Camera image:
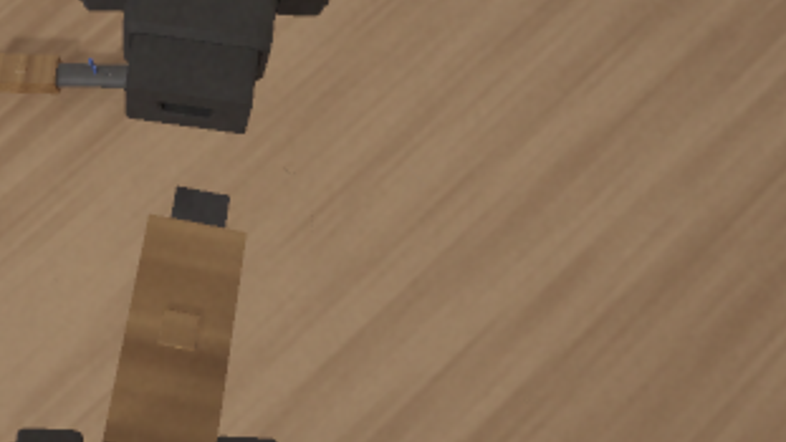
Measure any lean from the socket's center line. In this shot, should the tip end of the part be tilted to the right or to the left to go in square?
It should be tilted to the left.
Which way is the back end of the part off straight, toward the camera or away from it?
Toward the camera, by 16°.
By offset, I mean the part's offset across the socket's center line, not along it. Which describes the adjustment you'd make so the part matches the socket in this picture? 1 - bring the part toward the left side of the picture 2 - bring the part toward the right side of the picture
1
